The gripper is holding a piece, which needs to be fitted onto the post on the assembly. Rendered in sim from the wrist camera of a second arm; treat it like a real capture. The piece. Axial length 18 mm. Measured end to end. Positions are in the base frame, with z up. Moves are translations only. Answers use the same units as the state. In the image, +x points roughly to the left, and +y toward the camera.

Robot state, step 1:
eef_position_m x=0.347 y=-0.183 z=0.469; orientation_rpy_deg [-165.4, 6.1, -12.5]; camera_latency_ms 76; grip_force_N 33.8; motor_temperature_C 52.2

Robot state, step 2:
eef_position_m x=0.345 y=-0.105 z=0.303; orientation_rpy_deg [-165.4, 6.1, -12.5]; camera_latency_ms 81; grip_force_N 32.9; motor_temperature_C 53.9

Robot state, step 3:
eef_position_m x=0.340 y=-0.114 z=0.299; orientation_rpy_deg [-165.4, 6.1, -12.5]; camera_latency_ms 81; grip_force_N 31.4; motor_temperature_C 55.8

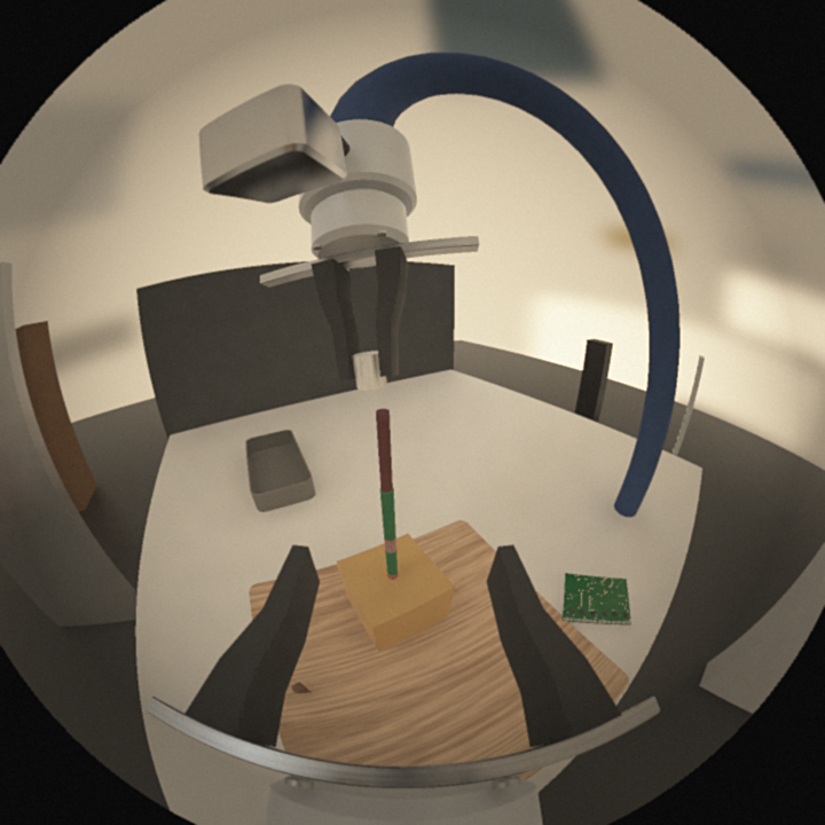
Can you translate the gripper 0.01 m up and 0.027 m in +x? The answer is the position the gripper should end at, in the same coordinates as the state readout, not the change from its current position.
x=0.367 y=-0.114 z=0.309
